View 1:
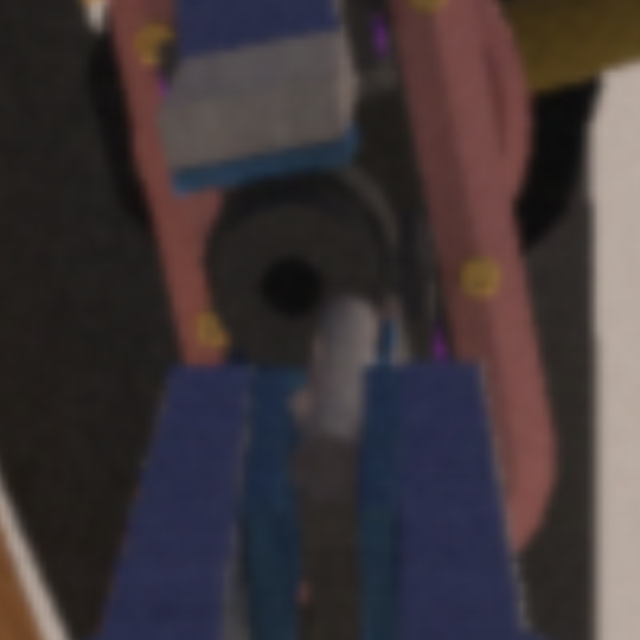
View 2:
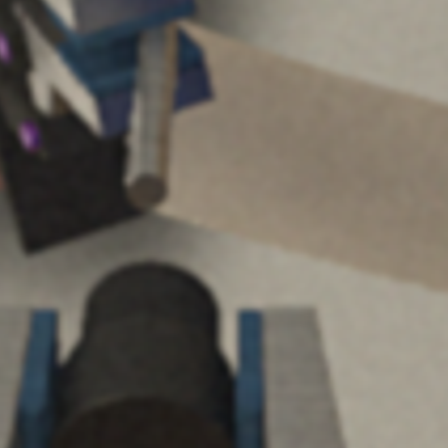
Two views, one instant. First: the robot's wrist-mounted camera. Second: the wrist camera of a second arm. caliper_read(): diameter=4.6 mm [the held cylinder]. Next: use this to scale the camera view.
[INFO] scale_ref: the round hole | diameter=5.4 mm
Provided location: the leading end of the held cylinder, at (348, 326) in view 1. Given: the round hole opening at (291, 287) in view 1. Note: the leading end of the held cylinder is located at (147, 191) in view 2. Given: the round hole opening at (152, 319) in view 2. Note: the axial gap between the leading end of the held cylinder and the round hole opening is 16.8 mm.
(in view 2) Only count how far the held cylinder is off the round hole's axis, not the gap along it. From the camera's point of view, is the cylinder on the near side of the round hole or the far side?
The near side.
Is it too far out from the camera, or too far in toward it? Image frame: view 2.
Too far in toward the camera, 5.2 mm.
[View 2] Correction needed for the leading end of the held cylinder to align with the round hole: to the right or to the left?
right
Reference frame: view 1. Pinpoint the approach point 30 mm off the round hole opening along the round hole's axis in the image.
(269, 362)
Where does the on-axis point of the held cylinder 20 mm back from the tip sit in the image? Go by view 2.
(154, 106)
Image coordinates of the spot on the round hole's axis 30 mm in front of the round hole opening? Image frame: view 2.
(161, 174)
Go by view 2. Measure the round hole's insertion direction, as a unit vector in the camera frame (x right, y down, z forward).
[0.00, 0.56, -0.83]
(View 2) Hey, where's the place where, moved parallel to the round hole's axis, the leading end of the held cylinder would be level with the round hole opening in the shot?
(141, 275)
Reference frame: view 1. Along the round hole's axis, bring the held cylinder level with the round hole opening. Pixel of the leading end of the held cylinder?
(354, 287)
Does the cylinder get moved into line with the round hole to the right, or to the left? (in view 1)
left
